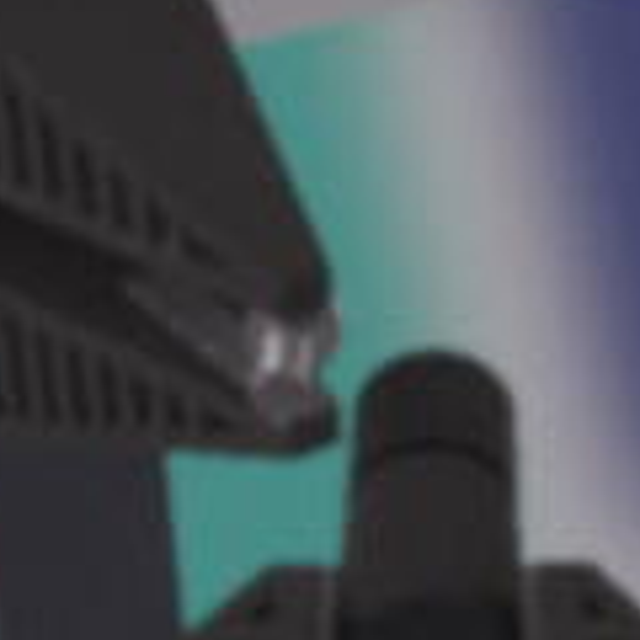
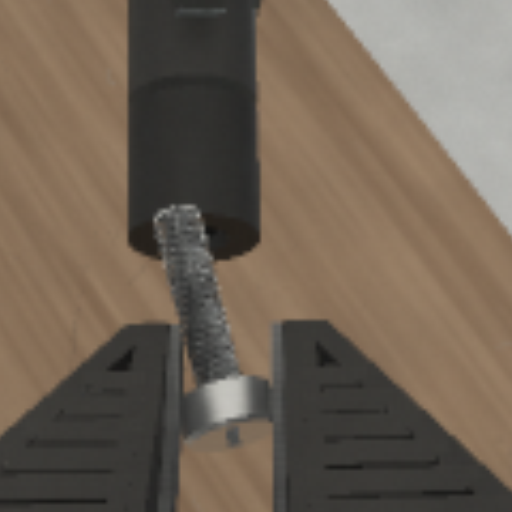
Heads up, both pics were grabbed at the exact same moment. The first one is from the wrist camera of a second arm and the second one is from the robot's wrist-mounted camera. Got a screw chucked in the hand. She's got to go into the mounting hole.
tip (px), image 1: [279, 393]
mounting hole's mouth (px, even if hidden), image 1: [434, 419]
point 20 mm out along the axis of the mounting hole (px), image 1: [438, 286]
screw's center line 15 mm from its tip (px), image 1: [292, 334]
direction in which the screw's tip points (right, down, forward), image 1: [-0.01, 0.32, -0.95]
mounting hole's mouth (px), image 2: [194, 239]
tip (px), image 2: [175, 215]
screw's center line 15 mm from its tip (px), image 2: [219, 384]
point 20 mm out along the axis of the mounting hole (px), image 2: [195, 459]
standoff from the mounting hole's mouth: 2.3 mm
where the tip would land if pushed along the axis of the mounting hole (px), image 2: [175, 188]
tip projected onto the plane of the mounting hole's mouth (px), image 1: [276, 410]
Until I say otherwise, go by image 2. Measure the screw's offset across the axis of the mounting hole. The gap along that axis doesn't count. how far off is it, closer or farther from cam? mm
closer, 11.2 mm
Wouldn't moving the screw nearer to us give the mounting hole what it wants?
No
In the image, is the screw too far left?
Yes
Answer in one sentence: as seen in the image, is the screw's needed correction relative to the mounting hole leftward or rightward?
Its needed correction is rightward.
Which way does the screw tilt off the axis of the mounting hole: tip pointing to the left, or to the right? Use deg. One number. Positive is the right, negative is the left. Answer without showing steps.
-13
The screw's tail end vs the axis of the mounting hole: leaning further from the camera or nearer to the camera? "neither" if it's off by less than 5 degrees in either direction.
neither
